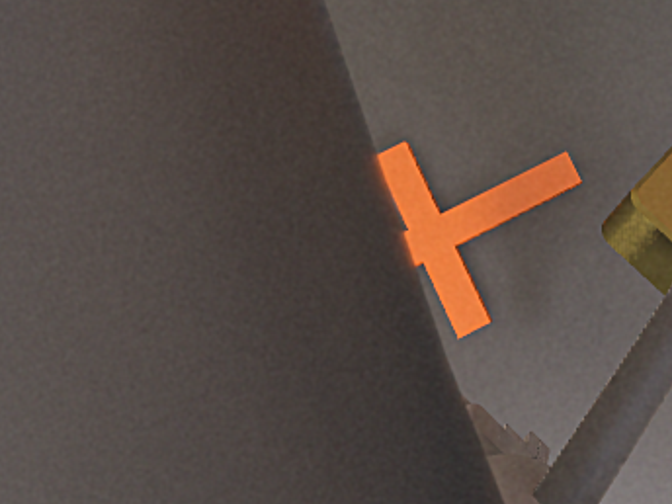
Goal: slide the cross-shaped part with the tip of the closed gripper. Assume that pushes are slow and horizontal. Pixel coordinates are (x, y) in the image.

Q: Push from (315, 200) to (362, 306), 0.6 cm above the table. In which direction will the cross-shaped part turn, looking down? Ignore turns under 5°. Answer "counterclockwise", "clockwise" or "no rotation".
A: counterclockwise
